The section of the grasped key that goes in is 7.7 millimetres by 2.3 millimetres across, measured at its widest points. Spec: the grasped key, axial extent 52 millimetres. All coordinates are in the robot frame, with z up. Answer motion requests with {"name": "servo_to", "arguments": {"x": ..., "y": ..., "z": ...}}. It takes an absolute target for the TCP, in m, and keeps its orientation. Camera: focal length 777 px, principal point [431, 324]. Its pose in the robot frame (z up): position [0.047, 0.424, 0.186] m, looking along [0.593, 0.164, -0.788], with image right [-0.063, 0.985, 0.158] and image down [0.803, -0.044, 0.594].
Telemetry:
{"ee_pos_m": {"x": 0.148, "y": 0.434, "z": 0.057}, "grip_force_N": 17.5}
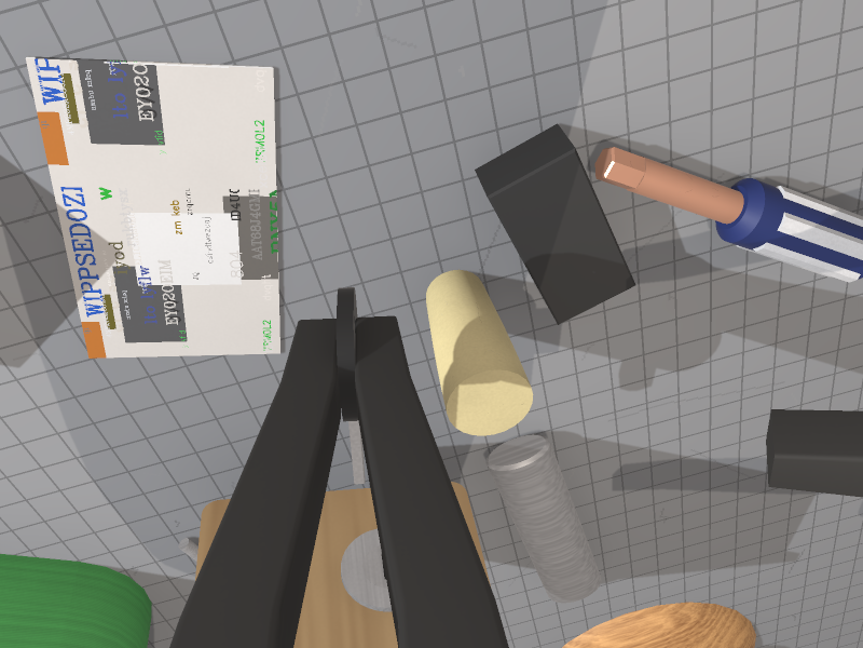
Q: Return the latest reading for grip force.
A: 17.5 N

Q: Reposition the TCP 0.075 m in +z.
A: {"name": "servo_to", "arguments": {"x": 0.148, "y": 0.434, "z": 0.132}}

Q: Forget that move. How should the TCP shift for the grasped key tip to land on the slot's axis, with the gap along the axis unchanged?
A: {"name": "servo_to", "arguments": {"x": 0.148, "y": 0.442, "z": 0.058}}
